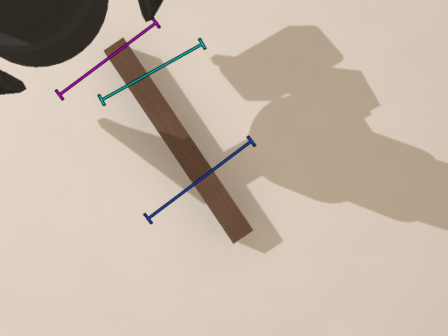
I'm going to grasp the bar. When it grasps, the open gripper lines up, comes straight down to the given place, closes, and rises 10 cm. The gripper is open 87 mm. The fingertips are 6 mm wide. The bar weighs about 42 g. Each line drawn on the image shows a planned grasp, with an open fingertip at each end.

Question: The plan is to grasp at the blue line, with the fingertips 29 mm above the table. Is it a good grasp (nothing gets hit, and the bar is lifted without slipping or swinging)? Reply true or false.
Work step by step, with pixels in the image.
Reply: Open fingertips: (148, 218) and (251, 141)
Way in: clear.
Between the pads: nothing. They close 3 mm short of it.
Answer: false
